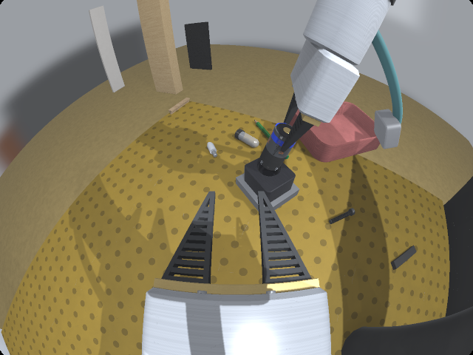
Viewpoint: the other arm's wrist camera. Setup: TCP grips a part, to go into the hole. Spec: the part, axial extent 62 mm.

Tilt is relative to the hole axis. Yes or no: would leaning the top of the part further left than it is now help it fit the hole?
yes

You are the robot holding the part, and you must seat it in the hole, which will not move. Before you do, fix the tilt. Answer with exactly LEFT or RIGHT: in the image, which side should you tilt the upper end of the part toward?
LEFT
